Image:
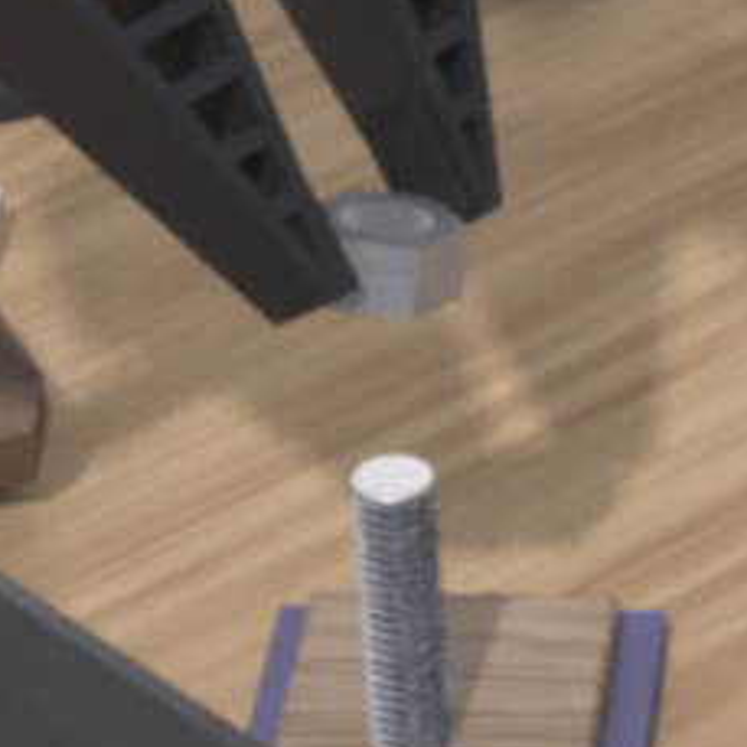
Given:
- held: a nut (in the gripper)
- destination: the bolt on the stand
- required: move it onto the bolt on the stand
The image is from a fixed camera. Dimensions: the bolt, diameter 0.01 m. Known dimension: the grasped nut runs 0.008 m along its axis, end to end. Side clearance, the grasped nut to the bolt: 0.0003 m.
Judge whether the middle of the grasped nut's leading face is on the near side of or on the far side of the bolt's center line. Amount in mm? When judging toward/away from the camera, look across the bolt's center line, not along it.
near side, 1.0 mm
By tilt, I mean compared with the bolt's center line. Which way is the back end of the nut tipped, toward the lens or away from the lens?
Away from the lens
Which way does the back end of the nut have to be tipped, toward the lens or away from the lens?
Toward the lens
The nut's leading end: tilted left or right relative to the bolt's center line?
left
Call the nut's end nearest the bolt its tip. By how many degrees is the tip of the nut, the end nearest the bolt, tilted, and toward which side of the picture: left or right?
8° to the left
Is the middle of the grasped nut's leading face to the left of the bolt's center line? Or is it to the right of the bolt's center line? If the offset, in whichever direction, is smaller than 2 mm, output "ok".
ok
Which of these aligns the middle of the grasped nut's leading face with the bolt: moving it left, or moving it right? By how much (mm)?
left, 0.4 mm
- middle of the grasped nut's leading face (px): (381, 289)
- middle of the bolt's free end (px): (392, 476)
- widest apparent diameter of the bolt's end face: 84 px
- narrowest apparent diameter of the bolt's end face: 44 px
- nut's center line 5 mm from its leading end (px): (384, 247)
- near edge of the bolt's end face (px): (393, 499)
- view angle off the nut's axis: 68 degrees
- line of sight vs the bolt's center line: 58 degrees
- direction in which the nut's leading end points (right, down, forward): [-0.09, 0.93, 0.35]
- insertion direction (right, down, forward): [0.04, 0.87, 0.49]
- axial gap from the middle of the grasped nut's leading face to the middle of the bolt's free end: 25.4 mm
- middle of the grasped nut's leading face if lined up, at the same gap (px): (377, 285)
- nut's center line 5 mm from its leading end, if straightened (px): (378, 250)
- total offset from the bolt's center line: 1.0 mm
